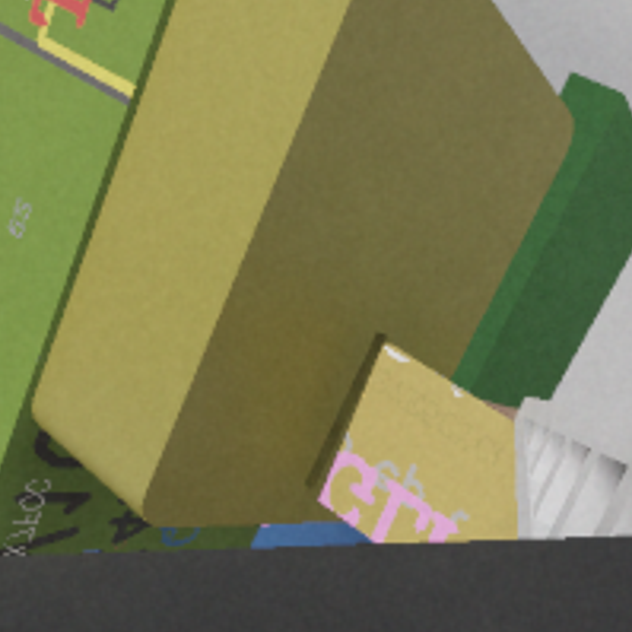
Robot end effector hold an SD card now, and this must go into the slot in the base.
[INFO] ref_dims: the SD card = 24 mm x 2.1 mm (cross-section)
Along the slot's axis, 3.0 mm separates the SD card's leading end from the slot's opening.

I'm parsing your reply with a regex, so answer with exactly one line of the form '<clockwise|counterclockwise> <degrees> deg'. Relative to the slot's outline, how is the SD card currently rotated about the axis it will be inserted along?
counterclockwise 8 deg
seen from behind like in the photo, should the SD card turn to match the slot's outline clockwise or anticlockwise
clockwise
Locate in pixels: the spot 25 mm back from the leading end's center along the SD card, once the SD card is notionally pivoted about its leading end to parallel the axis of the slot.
(495,524)
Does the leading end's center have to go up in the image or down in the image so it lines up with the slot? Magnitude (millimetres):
0 mm
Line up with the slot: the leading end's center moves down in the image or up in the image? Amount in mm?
0 mm
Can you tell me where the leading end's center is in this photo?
(353,425)
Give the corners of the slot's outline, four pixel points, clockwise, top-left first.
(377,331), (388,335), (313,490), (301,490)
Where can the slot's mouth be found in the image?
(344,414)
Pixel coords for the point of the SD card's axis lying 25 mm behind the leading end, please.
(501,526)
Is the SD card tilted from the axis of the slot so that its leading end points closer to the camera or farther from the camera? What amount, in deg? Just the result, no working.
closer, 6°
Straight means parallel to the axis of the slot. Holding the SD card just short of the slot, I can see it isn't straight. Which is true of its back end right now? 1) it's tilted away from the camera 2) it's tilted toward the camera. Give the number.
1
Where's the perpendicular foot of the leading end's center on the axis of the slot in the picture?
(359,424)
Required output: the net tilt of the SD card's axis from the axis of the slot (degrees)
6°
